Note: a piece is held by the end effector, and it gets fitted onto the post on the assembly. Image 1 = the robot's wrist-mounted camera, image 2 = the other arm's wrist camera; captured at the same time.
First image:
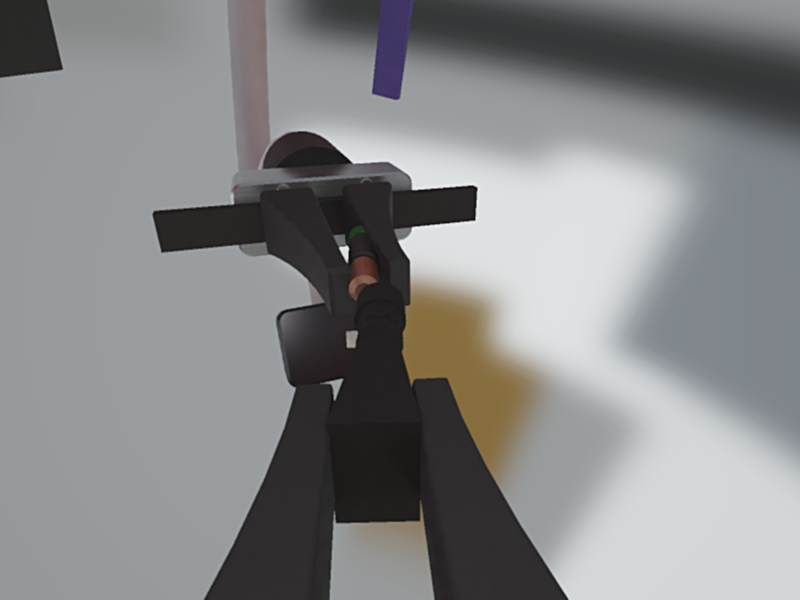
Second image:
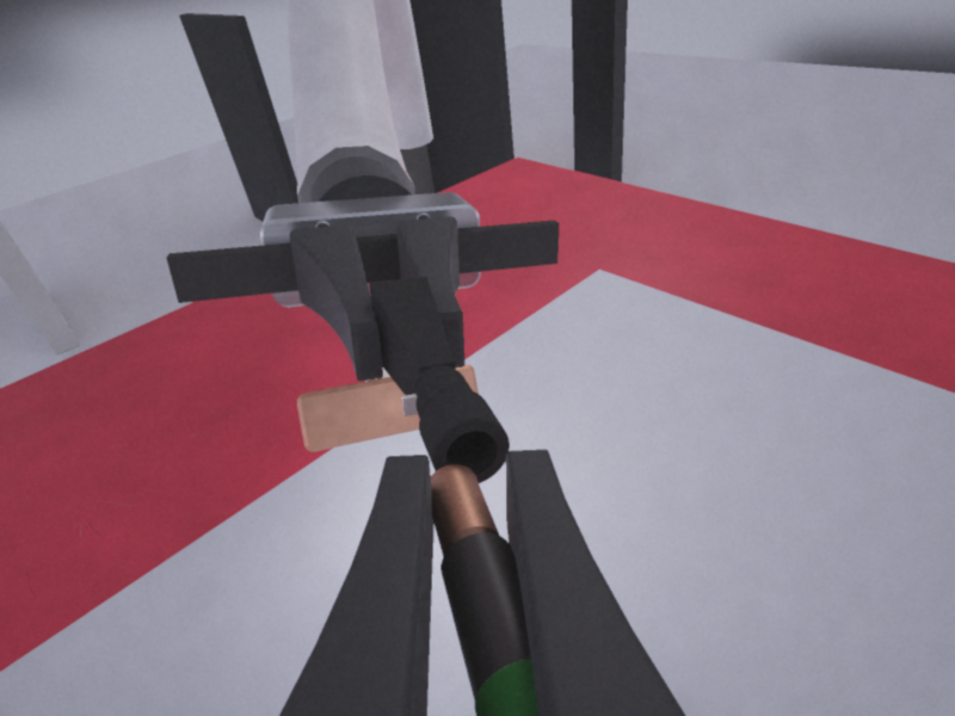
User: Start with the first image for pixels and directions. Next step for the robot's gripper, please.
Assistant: Swing the piece's tail end 3 degrees to the right, pivoting on its leading end. Shift the piece 4.3 mm to the left and 3.0 mm toward the viewer. Then slide it straight on.
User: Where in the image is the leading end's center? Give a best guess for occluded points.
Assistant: (380, 303)
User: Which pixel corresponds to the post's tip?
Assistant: (364, 291)
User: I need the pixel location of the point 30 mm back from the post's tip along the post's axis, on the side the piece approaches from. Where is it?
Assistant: (365, 350)
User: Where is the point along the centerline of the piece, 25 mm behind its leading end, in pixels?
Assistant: (379, 353)
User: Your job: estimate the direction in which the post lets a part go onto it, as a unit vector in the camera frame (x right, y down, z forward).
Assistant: [-0.08, -0.44, 0.90]
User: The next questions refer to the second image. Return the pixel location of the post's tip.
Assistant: (449, 480)
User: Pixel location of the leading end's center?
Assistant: (472, 454)
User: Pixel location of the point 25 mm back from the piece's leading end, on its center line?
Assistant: (435, 384)
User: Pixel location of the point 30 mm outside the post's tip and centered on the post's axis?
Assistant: (419, 391)
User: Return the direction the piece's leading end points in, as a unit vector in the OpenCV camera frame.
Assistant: [0.30, 0.41, -0.86]
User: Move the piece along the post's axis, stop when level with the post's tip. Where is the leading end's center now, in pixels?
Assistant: (475, 460)
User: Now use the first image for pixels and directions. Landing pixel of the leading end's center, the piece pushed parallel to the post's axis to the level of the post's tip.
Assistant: (380, 300)
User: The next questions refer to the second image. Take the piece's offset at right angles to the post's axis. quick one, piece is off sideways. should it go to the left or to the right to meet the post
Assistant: to the left
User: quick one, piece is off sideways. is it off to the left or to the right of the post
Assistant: to the right
